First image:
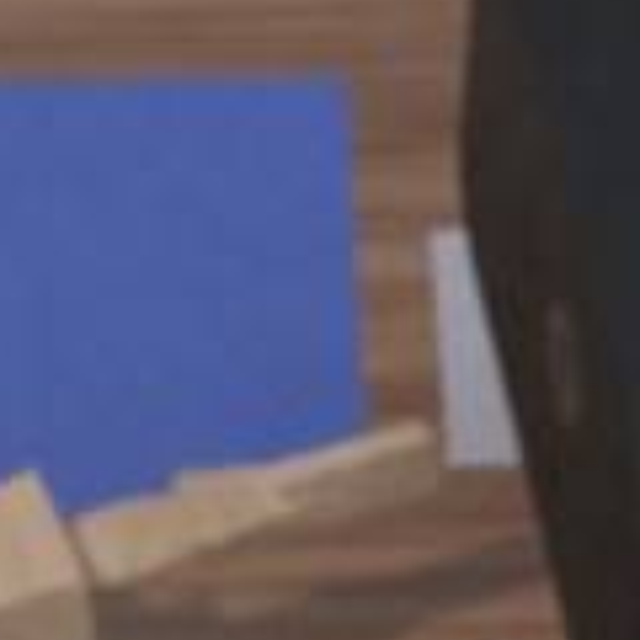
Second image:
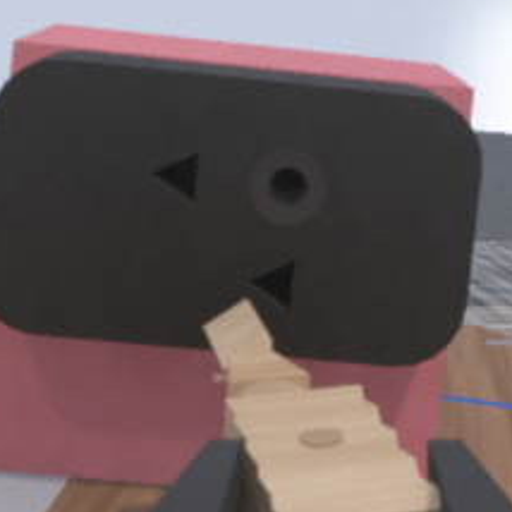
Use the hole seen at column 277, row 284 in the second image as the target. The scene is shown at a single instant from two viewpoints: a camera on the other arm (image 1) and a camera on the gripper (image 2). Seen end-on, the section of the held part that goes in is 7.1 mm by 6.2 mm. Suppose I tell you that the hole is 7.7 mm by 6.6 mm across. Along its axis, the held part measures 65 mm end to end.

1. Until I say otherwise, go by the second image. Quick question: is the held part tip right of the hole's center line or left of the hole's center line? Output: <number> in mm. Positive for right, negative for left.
-6.5
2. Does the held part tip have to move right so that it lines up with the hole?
yes
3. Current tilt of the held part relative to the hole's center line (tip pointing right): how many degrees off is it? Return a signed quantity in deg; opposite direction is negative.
-12
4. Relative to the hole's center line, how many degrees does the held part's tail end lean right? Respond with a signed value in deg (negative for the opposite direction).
+12
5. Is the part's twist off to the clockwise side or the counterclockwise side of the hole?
counterclockwise
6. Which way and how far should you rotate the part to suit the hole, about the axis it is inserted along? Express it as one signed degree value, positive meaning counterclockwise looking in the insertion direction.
-6°
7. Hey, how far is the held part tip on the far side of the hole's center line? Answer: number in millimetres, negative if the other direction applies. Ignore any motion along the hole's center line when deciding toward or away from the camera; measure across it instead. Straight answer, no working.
+2.6
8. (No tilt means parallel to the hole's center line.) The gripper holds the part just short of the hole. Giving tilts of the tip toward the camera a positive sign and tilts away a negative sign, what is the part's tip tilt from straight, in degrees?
+2°
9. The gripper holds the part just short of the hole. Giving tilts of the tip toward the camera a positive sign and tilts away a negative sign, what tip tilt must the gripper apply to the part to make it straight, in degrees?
-2°
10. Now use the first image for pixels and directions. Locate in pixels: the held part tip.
(431, 448)
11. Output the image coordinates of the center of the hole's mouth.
(549, 465)
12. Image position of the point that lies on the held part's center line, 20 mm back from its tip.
(240, 507)
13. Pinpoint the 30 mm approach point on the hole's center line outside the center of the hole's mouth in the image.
(241, 503)
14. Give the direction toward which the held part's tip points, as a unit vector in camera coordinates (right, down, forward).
[0.93, -0.31, 0.19]
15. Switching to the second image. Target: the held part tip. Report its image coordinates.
(232, 323)
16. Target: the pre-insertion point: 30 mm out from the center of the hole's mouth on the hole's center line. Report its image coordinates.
(280, 352)
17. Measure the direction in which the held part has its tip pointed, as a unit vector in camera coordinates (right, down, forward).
[-0.27, -0.05, 0.96]
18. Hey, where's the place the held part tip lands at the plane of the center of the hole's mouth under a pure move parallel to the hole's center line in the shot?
(233, 302)
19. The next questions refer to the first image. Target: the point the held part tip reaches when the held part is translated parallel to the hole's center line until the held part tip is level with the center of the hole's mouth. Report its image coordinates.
(533, 436)
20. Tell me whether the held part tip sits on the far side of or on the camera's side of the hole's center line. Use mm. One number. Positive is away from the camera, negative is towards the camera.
+6.4
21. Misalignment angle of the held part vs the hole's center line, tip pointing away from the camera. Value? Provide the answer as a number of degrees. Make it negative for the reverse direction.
+7
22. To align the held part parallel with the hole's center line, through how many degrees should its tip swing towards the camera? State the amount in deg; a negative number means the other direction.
+7
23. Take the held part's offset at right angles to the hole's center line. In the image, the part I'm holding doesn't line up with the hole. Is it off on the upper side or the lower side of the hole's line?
upper
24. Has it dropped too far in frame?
No
